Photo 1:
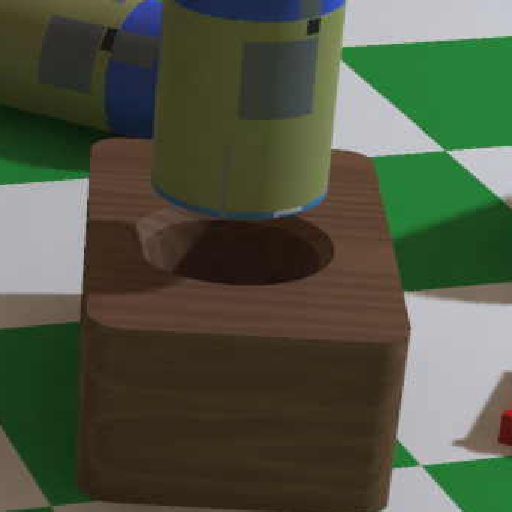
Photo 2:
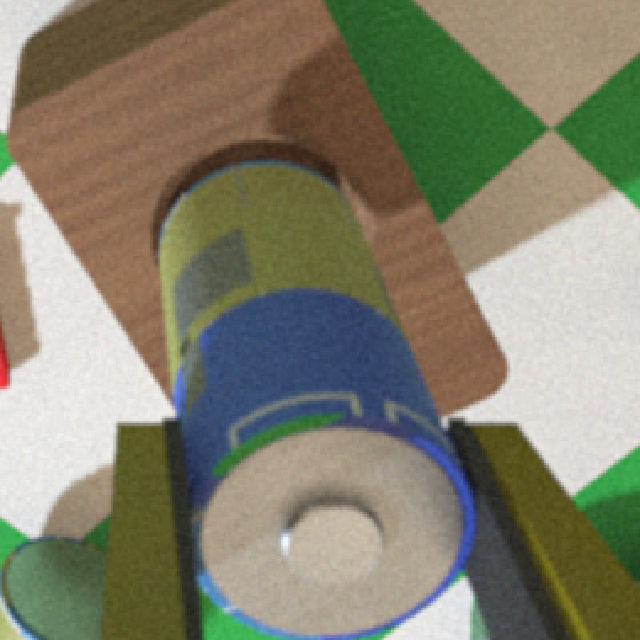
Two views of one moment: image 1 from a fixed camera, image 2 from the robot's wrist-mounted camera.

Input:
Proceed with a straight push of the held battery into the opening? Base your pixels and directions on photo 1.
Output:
No. Shift the held battery 0.0042 m further from the camera. Then push it straight in.
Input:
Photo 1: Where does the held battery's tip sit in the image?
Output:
[238, 185]
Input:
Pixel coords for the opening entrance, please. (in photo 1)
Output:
[232, 242]
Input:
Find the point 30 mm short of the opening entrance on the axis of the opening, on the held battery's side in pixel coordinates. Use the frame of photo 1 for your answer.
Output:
[250, 52]
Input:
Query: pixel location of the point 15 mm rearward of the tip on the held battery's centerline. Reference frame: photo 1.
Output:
[246, 89]
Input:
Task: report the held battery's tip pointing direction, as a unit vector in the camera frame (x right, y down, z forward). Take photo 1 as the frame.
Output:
[-0.03, 0.86, 0.51]
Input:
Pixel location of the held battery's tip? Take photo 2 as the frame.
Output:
[260, 251]
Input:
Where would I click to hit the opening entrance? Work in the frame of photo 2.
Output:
[262, 233]
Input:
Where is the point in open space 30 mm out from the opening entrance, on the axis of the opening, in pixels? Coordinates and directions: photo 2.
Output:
[295, 366]
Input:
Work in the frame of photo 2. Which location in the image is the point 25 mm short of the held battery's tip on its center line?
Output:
[289, 368]
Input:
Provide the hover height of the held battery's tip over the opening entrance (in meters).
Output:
0.0109
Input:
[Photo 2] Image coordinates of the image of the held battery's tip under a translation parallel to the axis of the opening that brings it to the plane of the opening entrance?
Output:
[250, 209]
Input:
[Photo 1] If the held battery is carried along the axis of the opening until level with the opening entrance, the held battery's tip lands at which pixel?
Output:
[231, 253]
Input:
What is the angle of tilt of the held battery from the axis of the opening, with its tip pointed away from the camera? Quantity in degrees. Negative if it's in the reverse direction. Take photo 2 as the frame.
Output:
1
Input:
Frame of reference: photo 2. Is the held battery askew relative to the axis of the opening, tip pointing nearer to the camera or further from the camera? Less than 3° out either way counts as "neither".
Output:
neither
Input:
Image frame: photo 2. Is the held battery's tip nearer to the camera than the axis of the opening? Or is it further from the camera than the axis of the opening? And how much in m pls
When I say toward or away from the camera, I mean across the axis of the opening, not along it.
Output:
0.0041 m nearer
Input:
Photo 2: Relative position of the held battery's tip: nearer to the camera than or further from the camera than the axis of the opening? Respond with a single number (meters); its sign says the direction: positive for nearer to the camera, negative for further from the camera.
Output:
0.0041
